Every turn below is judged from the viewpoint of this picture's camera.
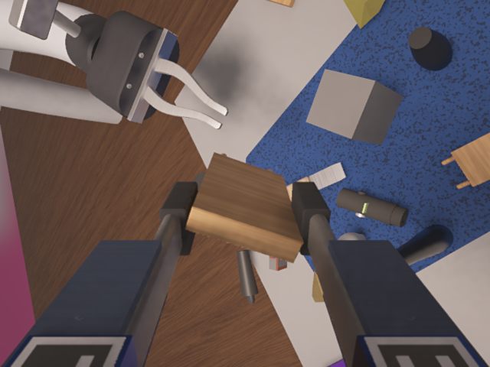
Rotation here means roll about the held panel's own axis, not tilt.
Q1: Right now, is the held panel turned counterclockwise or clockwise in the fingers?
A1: Clockwise
